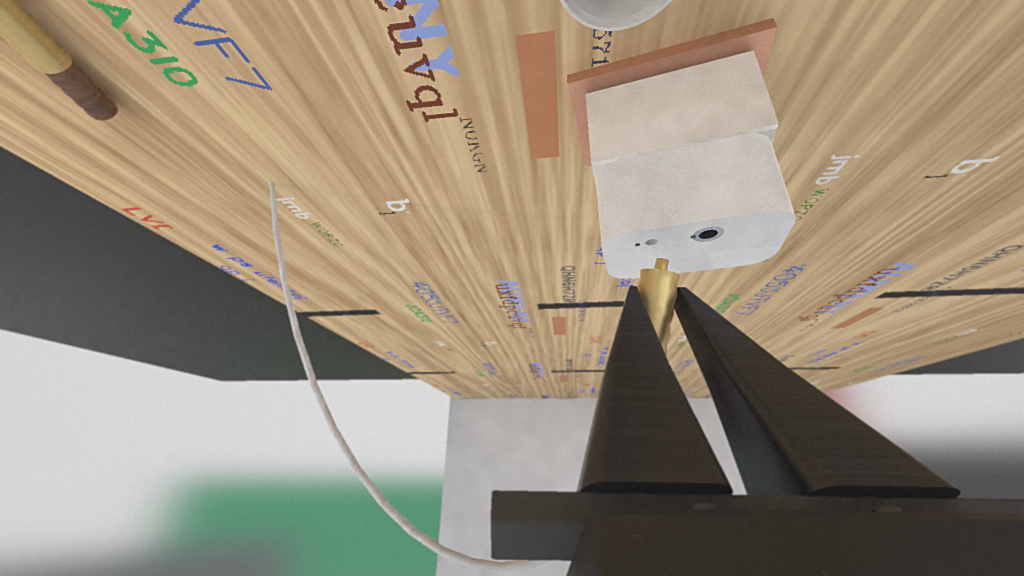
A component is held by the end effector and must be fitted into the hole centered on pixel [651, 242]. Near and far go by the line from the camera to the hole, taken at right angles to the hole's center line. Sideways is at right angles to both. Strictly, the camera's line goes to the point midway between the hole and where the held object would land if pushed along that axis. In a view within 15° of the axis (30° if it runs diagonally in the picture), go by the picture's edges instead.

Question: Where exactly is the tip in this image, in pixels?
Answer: (662, 259)

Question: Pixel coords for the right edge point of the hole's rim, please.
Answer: (657, 241)

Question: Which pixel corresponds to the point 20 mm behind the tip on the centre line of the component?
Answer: (652, 313)

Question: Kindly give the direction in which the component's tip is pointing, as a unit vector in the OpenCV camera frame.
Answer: [0.21, -0.97, 0.11]

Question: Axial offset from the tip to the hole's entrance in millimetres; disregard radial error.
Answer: 11.8 mm

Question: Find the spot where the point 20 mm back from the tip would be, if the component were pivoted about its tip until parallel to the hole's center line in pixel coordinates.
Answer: (670, 311)

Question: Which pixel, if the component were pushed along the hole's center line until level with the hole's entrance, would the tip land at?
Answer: (658, 231)

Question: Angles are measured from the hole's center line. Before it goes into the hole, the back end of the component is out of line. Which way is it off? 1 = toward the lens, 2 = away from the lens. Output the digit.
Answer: 2

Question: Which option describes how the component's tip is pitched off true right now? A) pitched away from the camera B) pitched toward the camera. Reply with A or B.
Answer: B

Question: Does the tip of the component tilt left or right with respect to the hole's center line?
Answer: Right

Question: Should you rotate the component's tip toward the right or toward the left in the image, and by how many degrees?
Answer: Toward the left, 17.0°

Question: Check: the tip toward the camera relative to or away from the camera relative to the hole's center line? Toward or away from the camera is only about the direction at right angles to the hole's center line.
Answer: Toward
